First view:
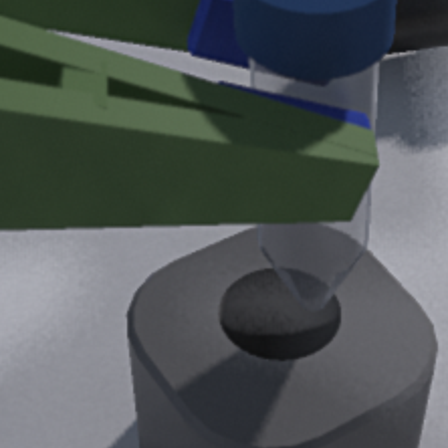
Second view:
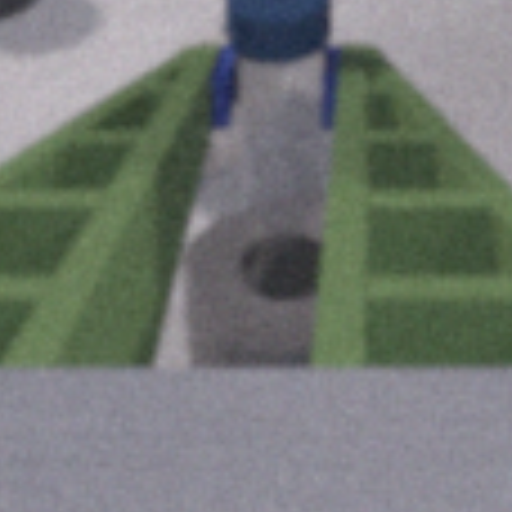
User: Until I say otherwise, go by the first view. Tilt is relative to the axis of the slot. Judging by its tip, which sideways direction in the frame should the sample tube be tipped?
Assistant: Left

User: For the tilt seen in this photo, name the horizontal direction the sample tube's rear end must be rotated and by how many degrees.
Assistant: Right, 2°

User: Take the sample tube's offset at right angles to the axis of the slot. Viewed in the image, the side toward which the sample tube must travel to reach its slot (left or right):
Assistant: Left

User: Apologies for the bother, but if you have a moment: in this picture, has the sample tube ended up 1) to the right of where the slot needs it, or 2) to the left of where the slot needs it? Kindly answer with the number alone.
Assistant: 1
